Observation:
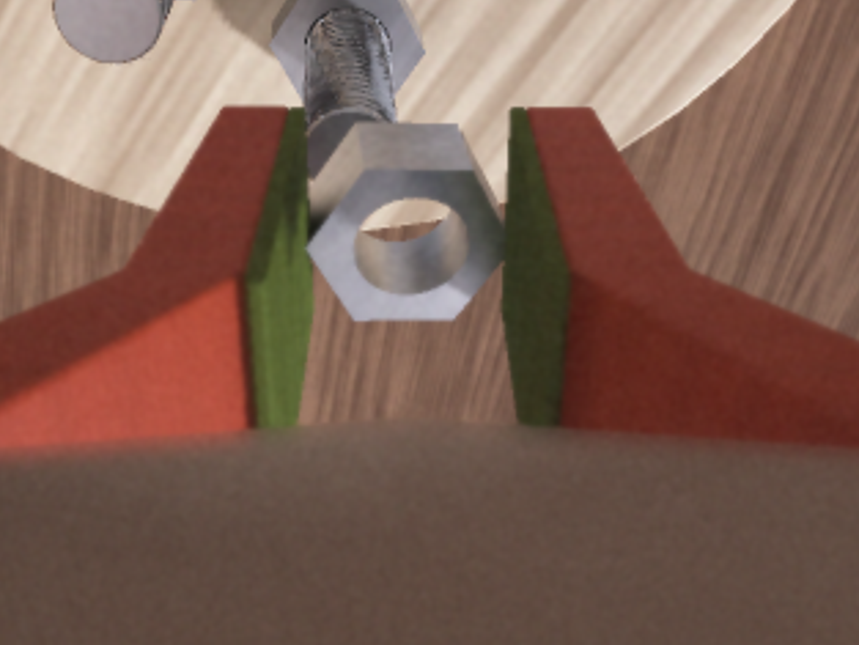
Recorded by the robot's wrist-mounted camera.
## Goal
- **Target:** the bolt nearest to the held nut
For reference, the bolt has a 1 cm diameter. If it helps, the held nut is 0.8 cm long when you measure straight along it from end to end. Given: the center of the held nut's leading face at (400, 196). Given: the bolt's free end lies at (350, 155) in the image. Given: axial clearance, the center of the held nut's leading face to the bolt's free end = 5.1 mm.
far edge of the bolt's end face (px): (354, 198)
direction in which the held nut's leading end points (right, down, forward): [-0.14, -0.56, 0.82]
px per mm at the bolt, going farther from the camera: 9.3
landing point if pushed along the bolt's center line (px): (397, 171)
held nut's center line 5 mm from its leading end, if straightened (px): (402, 222)
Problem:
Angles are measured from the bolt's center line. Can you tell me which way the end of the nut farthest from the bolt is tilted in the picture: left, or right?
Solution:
Right
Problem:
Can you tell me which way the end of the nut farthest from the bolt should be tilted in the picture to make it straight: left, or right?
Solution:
Left
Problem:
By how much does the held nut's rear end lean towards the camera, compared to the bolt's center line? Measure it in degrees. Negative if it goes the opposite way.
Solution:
-4
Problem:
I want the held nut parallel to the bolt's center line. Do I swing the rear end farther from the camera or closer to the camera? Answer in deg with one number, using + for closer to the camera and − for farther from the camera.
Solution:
4
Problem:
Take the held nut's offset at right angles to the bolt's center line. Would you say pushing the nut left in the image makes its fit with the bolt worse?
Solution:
No
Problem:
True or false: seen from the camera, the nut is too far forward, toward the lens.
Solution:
False
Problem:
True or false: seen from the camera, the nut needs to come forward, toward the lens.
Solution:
True
